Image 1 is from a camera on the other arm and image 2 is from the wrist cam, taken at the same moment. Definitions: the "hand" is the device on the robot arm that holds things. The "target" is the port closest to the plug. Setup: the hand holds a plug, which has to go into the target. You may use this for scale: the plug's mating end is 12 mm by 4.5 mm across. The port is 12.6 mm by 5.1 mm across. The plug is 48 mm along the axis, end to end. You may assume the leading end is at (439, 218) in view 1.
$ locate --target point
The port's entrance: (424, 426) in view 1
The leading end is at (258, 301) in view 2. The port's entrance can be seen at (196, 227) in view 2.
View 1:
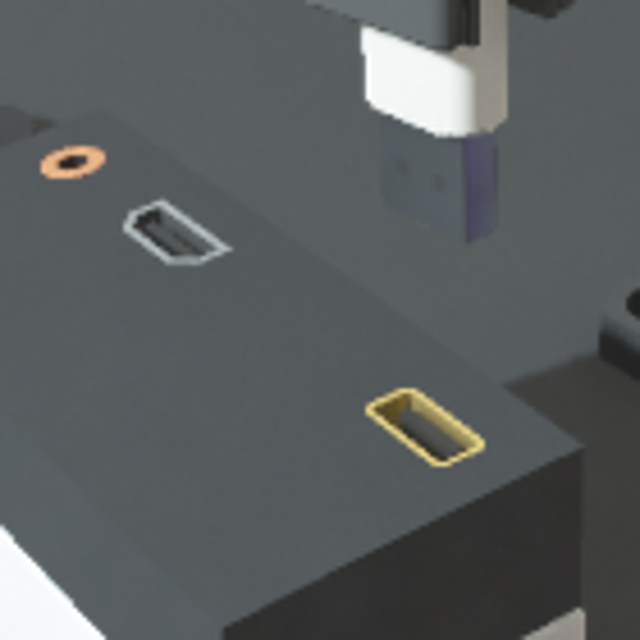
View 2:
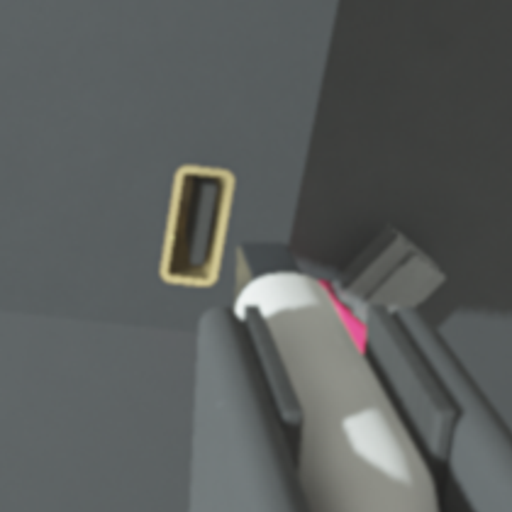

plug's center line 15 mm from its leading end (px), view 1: (436, 81)
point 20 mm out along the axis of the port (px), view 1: (417, 264)
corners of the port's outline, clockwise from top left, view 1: (369, 408), (408, 390), (480, 445), (440, 464)
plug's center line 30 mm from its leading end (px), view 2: (321, 457)
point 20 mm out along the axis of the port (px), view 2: (213, 296)
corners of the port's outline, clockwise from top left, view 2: (183, 171), (228, 176), (209, 280), (166, 275)
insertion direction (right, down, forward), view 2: [0.02, -0.42, 0.91]
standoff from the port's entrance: 23.3 mm
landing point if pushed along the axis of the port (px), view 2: (231, 220)
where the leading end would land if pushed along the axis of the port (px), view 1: (445, 407)
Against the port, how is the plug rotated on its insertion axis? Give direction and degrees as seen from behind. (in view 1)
Anticlockwise 6°
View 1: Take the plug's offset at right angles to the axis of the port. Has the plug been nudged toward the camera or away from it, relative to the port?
Away from it
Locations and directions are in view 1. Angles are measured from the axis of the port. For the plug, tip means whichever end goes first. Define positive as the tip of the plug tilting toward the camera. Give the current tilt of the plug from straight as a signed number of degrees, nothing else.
2
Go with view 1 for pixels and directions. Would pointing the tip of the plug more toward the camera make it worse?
Yes
